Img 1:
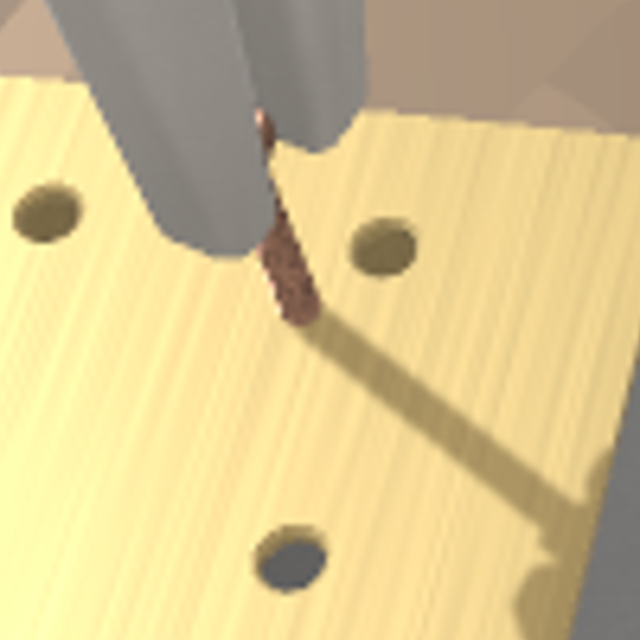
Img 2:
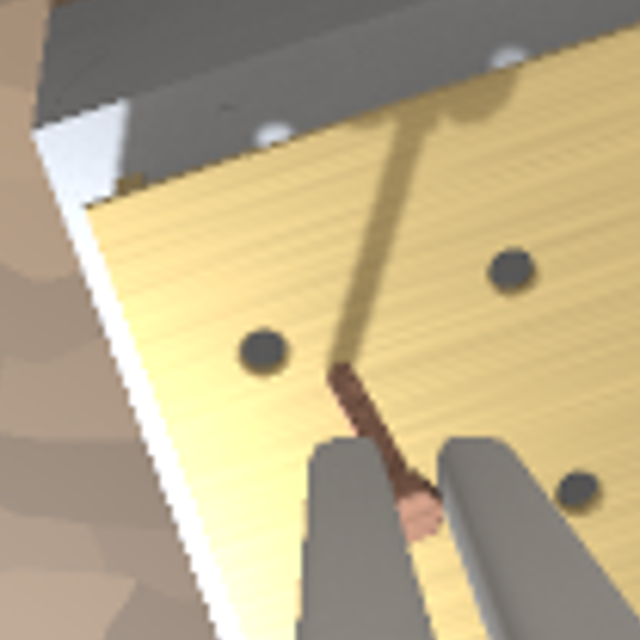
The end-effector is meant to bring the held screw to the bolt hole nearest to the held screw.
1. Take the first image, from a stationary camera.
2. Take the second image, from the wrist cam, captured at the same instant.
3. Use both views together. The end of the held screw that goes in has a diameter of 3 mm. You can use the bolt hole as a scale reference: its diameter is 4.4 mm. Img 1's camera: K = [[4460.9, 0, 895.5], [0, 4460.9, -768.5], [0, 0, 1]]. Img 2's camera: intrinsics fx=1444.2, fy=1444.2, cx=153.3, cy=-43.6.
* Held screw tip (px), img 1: (301, 309)
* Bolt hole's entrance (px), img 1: (385, 247)
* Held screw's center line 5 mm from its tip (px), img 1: (287, 272)
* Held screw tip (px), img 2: (340, 375)
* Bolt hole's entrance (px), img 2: (264, 352)
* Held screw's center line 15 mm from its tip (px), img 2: (385, 459)
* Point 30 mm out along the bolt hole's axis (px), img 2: (307, 542)
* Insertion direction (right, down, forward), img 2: [-0.04, -0.21, 0.98]
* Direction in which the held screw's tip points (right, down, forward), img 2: [-0.14, -0.21, 0.97]
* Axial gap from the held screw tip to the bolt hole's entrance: 0.7 mm
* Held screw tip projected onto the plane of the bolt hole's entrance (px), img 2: (339, 372)
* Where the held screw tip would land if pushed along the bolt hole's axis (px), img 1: (303, 315)
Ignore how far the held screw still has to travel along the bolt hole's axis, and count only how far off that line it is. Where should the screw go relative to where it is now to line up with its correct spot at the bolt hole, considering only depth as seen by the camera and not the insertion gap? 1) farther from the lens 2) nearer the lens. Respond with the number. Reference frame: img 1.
1
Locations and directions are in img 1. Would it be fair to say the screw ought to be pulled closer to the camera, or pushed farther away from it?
pushed
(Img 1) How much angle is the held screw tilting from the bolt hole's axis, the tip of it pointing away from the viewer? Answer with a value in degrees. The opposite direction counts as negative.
+4
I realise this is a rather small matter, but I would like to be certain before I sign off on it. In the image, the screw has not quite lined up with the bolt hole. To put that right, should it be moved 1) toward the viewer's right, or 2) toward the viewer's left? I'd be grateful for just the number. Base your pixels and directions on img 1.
1
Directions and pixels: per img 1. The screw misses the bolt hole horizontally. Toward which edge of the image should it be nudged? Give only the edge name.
right
